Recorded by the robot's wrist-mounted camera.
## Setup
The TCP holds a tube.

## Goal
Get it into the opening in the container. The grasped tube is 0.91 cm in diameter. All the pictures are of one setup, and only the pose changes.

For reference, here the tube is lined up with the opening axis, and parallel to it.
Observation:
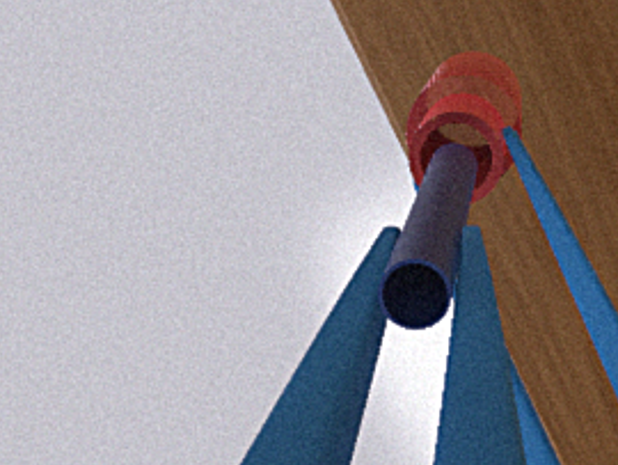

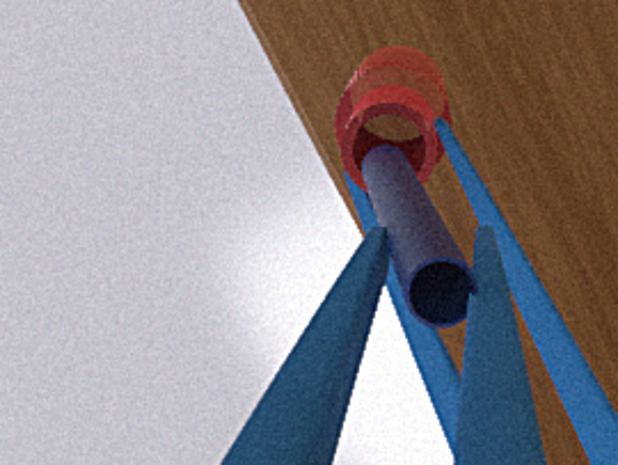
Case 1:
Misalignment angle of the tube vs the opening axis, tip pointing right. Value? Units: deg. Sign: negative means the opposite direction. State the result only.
-6

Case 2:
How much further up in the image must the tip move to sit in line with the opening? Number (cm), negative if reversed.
+0.2
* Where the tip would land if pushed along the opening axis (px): (386, 162)

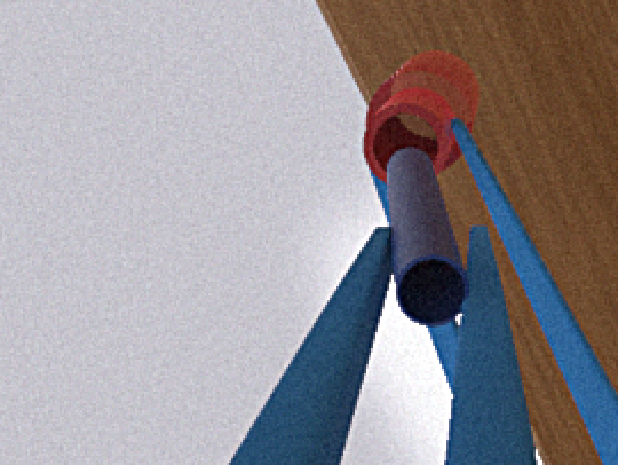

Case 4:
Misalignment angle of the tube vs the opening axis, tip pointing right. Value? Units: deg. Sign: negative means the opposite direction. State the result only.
-7

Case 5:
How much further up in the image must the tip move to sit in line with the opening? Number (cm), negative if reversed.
-0.1
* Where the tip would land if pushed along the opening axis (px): (424, 143)

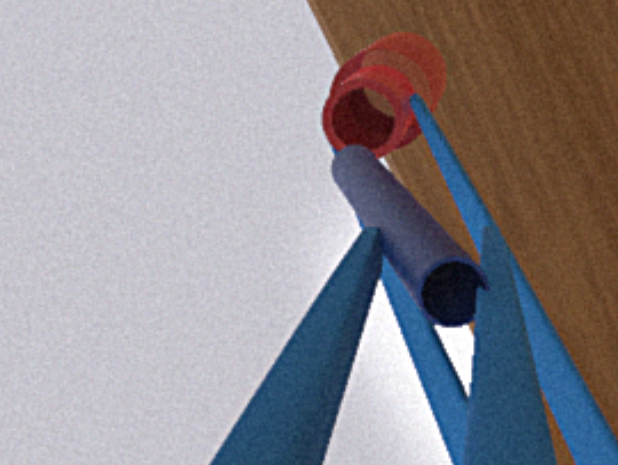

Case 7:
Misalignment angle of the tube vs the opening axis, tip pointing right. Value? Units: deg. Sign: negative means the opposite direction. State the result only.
-15

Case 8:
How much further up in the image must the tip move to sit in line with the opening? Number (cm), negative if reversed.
+0.3
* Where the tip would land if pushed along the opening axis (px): (381, 133)

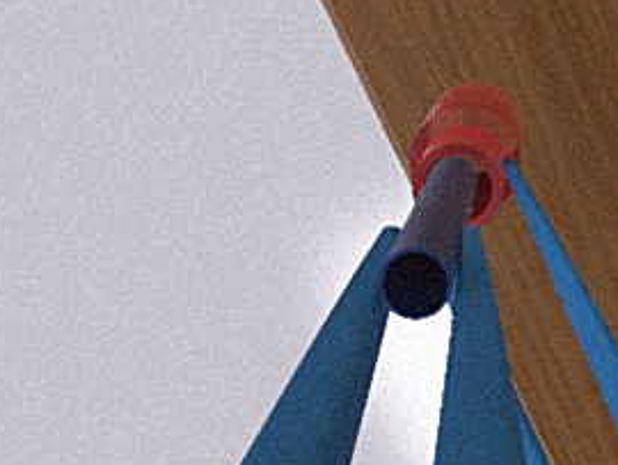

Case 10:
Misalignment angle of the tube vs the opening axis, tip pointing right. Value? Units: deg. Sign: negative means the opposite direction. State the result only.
0

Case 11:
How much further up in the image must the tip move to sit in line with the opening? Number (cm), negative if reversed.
-0.5
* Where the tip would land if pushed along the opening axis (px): (457, 164)
